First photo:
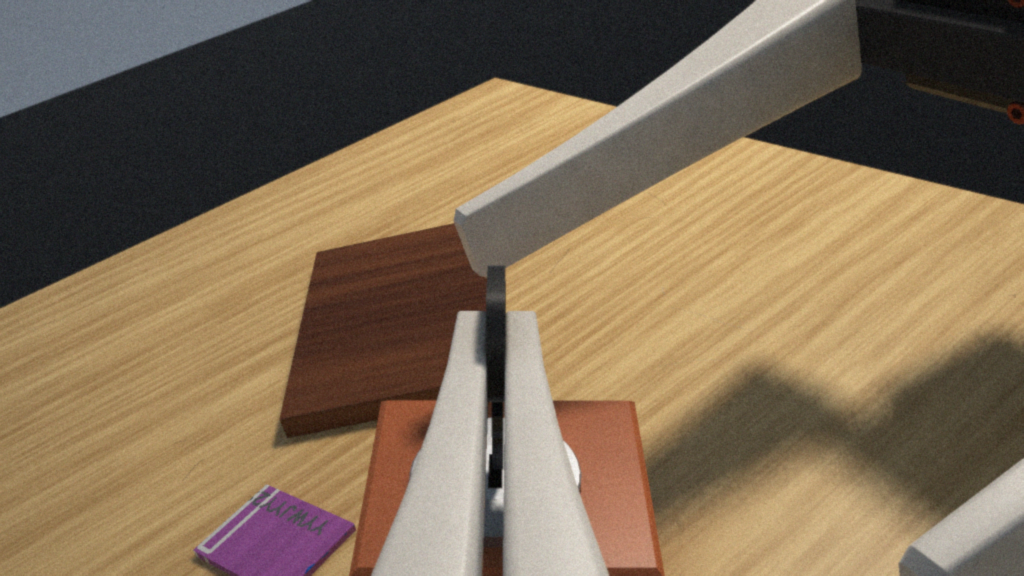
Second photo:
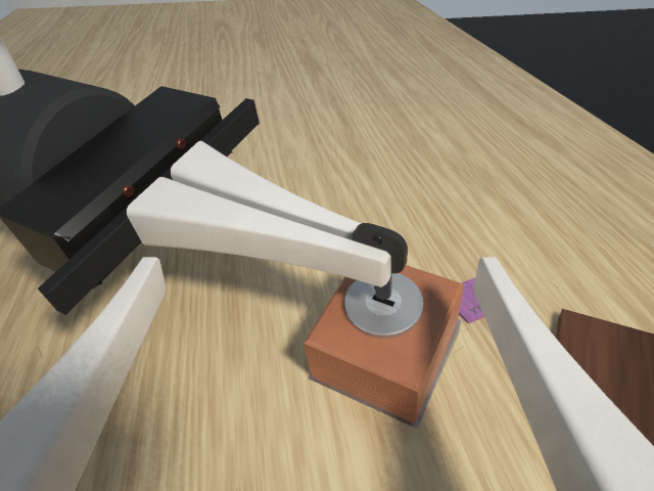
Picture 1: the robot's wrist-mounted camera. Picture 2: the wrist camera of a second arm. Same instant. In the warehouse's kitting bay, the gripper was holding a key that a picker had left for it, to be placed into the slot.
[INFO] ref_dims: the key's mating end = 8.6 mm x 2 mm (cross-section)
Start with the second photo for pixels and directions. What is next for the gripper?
Move the key 0.11 cm right. Then guide it straight in.
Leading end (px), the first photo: (497, 464)
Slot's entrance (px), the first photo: (495, 471)
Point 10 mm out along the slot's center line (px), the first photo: (494, 429)
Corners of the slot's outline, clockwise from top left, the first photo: (488, 454), (502, 454), (502, 488), (487, 488)
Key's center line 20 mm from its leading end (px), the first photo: (497, 376)
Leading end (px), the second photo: (380, 297)
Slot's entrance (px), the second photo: (383, 300)
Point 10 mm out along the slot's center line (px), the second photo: (383, 285)
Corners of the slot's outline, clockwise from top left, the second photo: (374, 294), (395, 302), (392, 306), (371, 299)
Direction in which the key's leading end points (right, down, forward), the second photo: [0.10, 0.67, 0.74]
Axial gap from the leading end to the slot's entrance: 0.25 cm
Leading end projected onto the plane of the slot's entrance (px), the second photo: (380, 300)
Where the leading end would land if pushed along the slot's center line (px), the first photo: (498, 474)
